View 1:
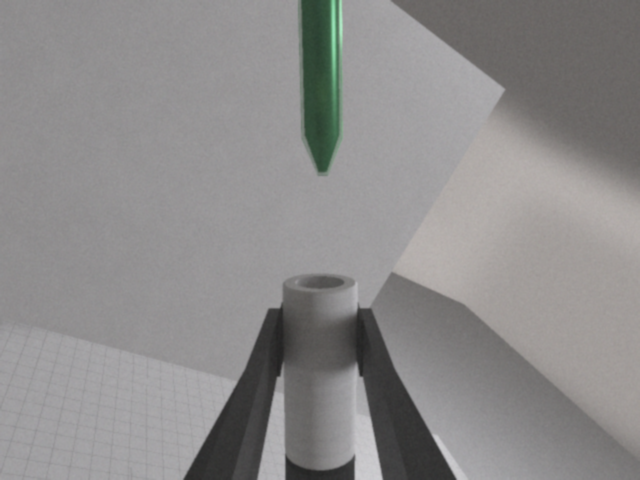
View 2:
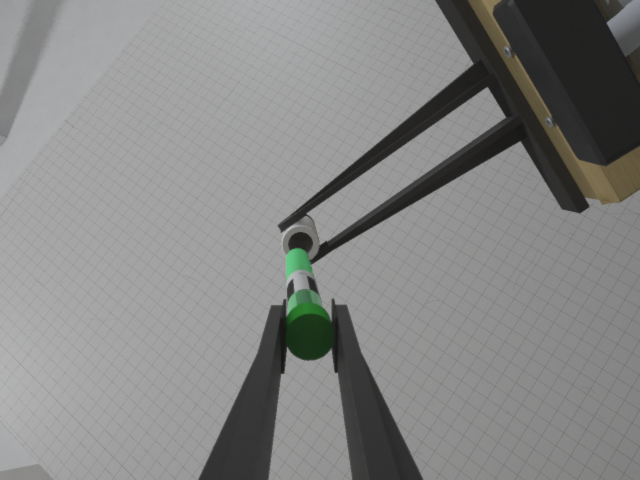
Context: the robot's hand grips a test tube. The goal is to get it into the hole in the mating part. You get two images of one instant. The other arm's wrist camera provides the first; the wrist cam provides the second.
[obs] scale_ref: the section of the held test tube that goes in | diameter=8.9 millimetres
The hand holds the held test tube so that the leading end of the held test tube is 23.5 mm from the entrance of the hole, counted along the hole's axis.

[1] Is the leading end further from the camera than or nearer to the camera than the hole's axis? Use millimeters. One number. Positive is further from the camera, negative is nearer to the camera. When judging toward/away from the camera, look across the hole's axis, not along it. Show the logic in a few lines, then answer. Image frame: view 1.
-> Leading end at [322, 175], hole at [319, 282]
Gap along the axis ≈ 23.5 mm
Pushed straight in, it lands at [322, 280]
Its miss has a component of 1.9 px further from the camera
Scale that way ≈ 1.14 px/mm
Offset = 1.9 / 1.14 = 1.7 mm
Final answer: 1.7

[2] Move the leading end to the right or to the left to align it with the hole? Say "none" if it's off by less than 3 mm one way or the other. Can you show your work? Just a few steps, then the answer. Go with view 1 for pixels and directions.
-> Leading end at [322, 175], hole at [319, 282]
Gap along the axis ≈ 23.5 mm
Pushed straight in, it lands at [322, 280]
Its miss has a component of 2.8 px to the right
Scale that way ≈ 4.44 px/mm
Offset = 2.8 / 4.44 = 0.6 mm
Final answer: none

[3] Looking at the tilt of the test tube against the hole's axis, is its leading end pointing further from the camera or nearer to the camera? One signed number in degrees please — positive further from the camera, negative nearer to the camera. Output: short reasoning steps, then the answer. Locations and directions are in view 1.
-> If it were straight, the test tube would be seen about 87° from end-on
It's seen about 86° from end-on
Its rear end leans 87 - 86 = 1° nearer to the camera, so its leading end points further from the camera
Final answer: 1
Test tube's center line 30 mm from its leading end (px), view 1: [320, 29]
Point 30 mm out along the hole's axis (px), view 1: [319, 145]
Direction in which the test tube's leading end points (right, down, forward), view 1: [0.02, 0.98, 0.20]
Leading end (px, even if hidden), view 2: [296, 255]
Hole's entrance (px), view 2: [300, 244]
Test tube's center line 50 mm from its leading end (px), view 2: [302, 289]
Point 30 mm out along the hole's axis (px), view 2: [301, 258]
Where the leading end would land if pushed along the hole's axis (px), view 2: [296, 245]
